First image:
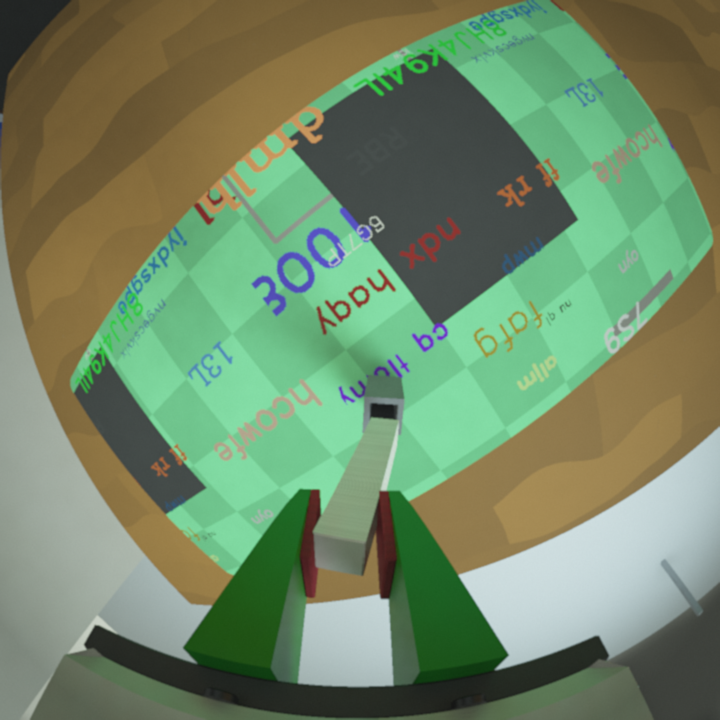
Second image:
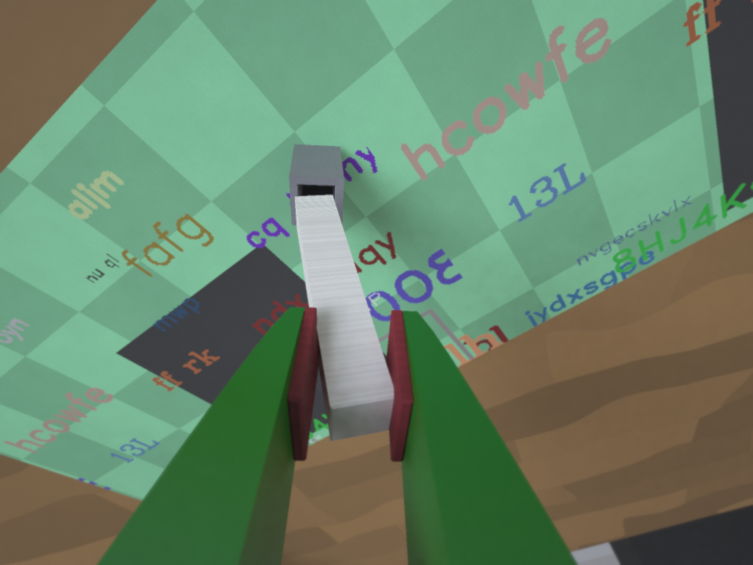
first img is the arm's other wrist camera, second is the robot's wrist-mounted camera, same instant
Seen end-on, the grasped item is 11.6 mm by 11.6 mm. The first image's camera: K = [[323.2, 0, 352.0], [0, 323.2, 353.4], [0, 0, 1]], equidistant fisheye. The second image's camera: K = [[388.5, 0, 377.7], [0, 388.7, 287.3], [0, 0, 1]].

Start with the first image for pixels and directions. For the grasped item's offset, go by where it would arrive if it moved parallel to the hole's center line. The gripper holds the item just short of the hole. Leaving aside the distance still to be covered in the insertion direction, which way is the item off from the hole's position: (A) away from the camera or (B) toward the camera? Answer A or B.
A
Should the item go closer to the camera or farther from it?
Closer
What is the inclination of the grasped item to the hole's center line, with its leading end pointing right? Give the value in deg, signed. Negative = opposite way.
7.1
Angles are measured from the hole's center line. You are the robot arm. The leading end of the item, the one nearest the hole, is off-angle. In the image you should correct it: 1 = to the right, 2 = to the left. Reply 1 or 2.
2
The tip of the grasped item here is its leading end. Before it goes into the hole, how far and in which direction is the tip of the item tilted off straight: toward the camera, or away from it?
3.8° away from the camera
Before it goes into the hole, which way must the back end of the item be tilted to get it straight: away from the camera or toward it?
The back end must be tilted 3.8° away from the camera.
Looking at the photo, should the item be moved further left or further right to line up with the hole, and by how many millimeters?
Further left, 0.7 mm
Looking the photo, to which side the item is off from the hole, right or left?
Right
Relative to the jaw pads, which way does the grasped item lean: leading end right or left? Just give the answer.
right
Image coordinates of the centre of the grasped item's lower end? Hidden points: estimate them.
(384, 431)
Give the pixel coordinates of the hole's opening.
(383, 416)
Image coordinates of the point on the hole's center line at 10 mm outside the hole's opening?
(382, 426)
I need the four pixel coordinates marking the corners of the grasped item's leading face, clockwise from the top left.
(371, 417), (399, 419), (396, 445), (370, 442)
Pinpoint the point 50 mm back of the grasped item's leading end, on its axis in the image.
(360, 498)
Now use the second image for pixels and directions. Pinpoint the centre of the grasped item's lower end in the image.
(314, 211)
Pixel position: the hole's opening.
(317, 202)
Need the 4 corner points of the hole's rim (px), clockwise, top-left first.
(298, 185), (335, 186), (334, 218), (299, 218)
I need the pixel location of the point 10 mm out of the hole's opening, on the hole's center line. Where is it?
(316, 216)
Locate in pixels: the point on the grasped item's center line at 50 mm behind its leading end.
(340, 324)
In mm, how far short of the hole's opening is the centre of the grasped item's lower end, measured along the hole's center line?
10.8 mm
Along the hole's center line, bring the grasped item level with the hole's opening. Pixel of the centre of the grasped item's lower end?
(314, 197)
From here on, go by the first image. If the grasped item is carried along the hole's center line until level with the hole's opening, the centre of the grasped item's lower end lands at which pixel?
(384, 420)
